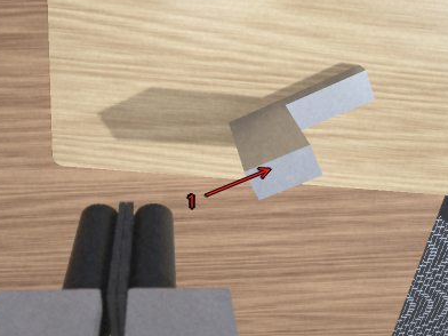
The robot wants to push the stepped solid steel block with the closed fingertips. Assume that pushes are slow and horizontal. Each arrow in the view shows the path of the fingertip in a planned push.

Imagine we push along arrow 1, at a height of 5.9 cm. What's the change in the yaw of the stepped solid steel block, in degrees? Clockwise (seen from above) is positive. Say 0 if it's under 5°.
0
